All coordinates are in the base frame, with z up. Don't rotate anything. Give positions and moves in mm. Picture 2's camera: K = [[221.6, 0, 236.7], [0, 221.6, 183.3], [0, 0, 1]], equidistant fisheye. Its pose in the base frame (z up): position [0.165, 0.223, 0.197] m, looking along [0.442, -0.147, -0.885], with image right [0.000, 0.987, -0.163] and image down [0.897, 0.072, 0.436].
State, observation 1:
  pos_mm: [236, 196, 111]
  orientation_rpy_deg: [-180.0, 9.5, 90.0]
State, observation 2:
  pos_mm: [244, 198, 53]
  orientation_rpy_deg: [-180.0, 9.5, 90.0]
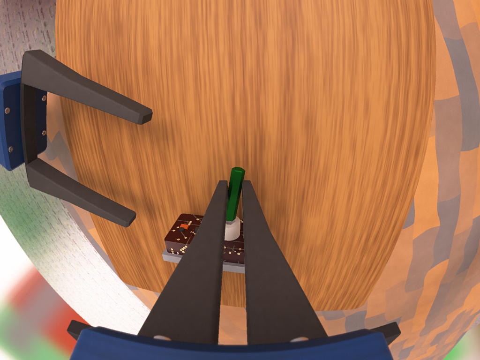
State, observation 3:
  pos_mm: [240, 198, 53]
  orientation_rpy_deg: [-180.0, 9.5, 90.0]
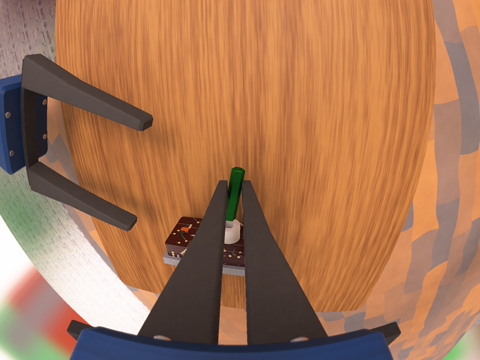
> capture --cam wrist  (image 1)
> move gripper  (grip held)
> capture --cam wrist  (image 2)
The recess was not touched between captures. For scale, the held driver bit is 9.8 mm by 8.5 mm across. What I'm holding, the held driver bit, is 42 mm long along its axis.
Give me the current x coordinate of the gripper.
240 mm
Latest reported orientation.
[-180.0, 9.5, 90.0]
